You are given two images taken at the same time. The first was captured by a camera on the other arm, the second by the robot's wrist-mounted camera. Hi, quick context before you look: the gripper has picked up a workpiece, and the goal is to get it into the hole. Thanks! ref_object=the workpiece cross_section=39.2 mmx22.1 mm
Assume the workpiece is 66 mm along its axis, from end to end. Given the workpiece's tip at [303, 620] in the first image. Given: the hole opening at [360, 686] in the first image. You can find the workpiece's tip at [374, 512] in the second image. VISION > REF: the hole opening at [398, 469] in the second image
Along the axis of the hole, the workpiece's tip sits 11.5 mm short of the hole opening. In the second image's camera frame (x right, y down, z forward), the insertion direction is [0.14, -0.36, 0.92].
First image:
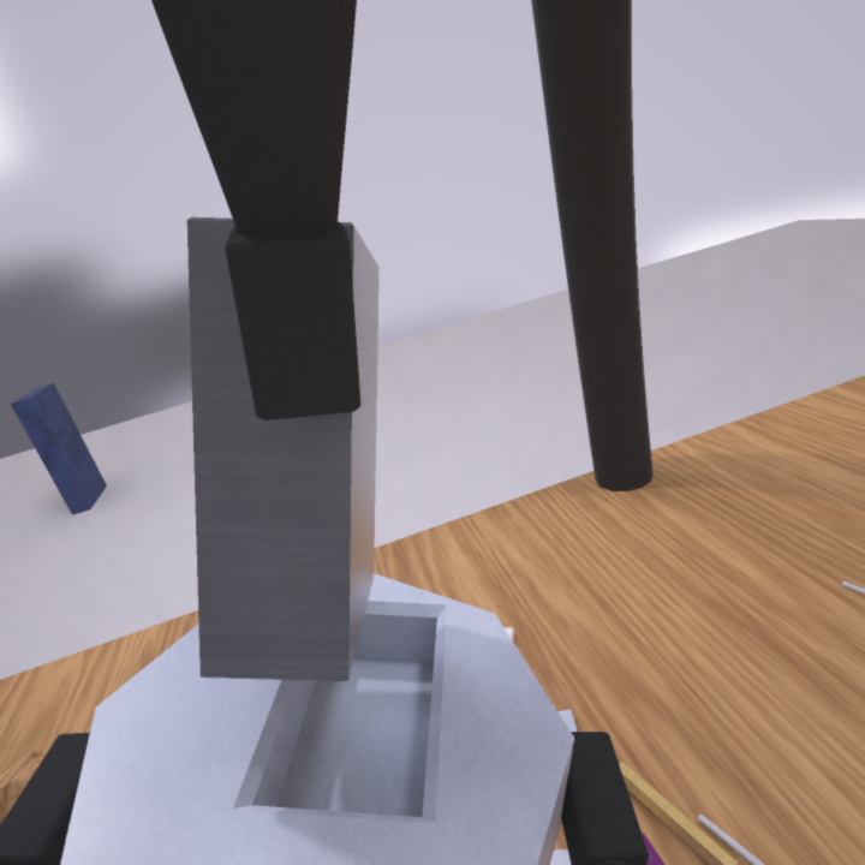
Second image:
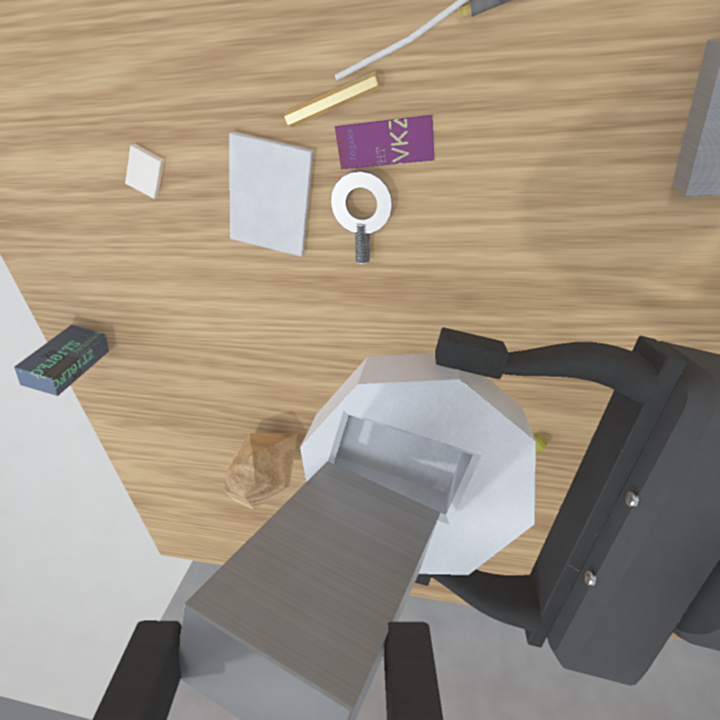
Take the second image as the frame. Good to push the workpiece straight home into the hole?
Not yet. Swing the workpiece's tail end 15 degrees right and 3 degrees to the far side, pivoting on its leading end. Twist it 3 degrees clockwise, as seen from its tail end. Move the workpiece 5.7 mm right and 10.1 mm to the near side. Then slide it straight in.
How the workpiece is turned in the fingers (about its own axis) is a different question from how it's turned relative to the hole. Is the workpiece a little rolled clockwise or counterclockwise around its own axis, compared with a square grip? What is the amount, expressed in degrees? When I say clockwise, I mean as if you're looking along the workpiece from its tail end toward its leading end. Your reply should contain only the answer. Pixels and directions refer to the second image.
Clockwise, 13 degrees
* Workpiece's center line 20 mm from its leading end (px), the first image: [303, 514]
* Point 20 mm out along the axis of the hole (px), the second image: [393, 507]
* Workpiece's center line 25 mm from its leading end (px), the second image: [341, 561]
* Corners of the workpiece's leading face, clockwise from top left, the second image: [328, 462], [439, 512], [420, 564], [316, 512]
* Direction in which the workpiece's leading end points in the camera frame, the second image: [0.39, -0.26, 0.88]
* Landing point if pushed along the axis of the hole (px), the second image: [378, 491]
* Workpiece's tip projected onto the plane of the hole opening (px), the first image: [307, 667]
